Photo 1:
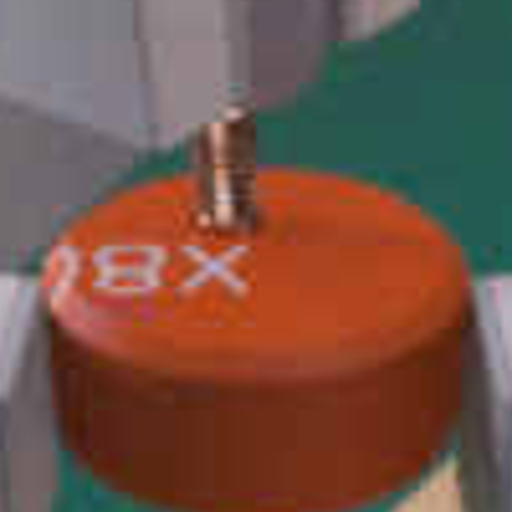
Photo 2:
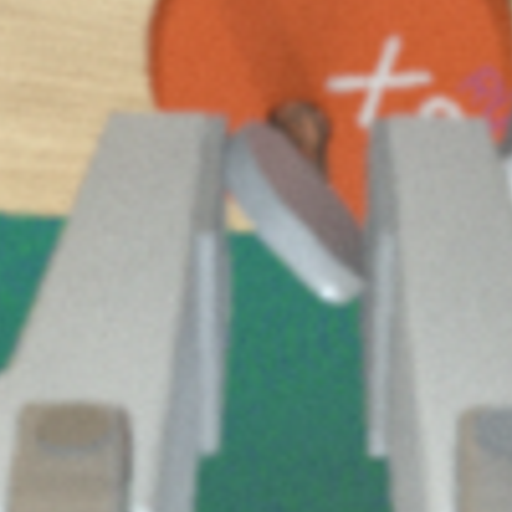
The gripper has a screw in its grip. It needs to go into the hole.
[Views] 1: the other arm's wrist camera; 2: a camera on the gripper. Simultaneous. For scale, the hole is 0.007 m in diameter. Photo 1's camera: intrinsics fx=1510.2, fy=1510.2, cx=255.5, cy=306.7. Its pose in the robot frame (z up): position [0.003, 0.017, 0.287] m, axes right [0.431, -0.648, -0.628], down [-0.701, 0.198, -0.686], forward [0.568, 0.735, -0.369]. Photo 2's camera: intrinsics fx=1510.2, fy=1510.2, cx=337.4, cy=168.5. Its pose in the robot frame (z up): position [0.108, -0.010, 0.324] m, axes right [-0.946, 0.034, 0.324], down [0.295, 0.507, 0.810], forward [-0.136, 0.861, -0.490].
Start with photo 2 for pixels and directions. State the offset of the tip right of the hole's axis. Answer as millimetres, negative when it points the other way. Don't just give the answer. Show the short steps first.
Tip at (298, 126), hole at (297, 128)
Gap along the axis ≈ 0.4 mm
Pushed straight in, it lands at (299, 125)
Its miss has a component of 0.7 px right
Scale that way ≈ 9.68 px/mm
Offset = 0.7 / 9.68 = 0.1 mm
So: 0.1

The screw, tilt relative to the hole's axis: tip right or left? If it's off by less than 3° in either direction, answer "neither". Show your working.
Tip at (298, 126)
20 mm back along its center line: (298, 220)
If it were straight, that would be at (278, 219)
The difference has a component of 19.9 px right
At about 10.95 px/mm, that's 19.9 / 10.95 = 1.8 mm
Its tail end leans asin(1.8 / 20) = 5° that way, so its tip points left
So: left

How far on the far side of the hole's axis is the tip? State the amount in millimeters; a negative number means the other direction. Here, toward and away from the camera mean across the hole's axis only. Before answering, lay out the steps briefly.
Photo 2: tip at (298, 126), hole at (297, 128)
Photo 1: tip at (230, 215), hole at (228, 217)
Let g be the gap along the axis, d the offset away from photo 2's camera, and s the offset to the right in photo 2
s ≈ 0.1 mm
In photo 2 it looks -0.2 mm out along the axis: 0.44 g + 0.9 d = -0.2
In photo 1 it looks 0.1 mm out along the axis: 0.89 g + 0.36 d - 0.27 s = 0.1
Solving: g = 0.3 mm, d = -0.4 mm
So: -0.4

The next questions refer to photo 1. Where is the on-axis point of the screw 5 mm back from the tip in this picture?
(226, 169)

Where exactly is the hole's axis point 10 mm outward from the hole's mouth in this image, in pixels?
(227, 118)

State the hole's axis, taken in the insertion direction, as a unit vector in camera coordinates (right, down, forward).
[0.00, 0.87, 0.50]

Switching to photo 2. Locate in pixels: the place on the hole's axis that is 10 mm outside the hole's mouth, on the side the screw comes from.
(288, 172)

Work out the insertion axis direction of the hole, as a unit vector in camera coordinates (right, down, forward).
[0.07, -0.45, 0.89]

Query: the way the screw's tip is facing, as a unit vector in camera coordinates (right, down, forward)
[-0.02, -0.46, 0.89]

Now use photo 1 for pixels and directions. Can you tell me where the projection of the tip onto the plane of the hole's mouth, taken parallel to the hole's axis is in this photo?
(230, 219)

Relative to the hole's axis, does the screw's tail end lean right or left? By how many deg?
left, 4°
